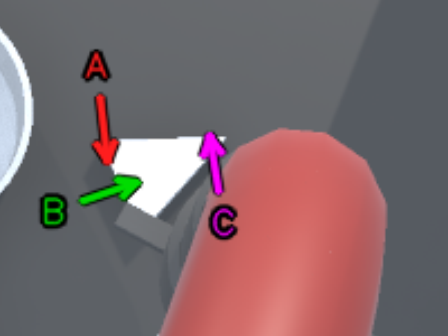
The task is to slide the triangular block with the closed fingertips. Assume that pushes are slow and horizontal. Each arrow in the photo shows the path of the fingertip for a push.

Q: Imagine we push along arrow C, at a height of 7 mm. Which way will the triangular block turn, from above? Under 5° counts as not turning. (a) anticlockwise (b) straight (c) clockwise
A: a

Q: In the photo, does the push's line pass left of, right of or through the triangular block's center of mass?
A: Right of it

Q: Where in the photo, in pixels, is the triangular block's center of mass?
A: [156, 170]

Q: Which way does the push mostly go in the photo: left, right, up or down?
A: up

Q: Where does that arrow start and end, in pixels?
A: From [218, 191] to [209, 136]
